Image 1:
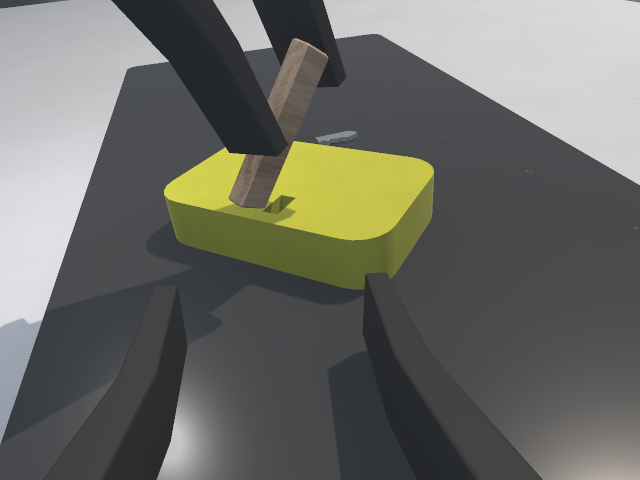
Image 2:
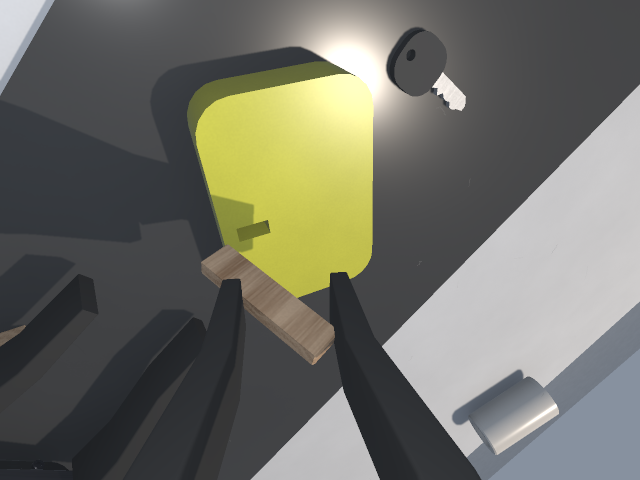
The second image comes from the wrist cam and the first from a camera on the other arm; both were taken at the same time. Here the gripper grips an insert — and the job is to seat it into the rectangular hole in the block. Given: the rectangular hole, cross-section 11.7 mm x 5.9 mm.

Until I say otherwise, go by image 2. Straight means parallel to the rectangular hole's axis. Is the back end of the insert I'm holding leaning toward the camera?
No.
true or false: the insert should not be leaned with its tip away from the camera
false
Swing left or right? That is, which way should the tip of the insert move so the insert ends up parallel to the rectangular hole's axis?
right
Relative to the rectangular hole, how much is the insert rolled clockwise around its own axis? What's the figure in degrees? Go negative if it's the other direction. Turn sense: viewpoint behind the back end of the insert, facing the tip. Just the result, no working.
6.3
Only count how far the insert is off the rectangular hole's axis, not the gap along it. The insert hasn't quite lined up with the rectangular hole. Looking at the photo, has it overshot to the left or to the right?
It has overshot to the left.
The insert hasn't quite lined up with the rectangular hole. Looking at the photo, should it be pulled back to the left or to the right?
It should be pulled back to the right.
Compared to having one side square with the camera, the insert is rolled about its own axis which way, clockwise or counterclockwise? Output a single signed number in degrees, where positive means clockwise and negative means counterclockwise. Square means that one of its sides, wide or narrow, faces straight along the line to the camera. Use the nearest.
28.9
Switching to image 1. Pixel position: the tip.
x=246, y=204
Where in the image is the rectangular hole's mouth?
x=279, y=204
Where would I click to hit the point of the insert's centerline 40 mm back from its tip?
x=299, y=76
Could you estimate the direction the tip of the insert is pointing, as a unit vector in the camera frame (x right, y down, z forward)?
[-0.41, 0.88, 0.25]
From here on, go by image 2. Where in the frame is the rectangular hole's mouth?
x=253, y=230
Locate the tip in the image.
x=213, y=257
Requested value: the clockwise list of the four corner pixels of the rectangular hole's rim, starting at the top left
x=236, y=228, x=268, y=219, x=270, y=232, x=239, y=241
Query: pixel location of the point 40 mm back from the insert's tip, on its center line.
x=304, y=330
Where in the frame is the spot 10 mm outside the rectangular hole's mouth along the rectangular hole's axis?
x=261, y=246
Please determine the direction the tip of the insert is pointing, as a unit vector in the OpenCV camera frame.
[-0.78, -0.55, 0.32]
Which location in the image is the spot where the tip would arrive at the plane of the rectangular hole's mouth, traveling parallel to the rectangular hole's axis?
x=209, y=243
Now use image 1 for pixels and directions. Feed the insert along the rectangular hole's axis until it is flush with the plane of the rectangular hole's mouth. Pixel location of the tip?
x=250, y=228
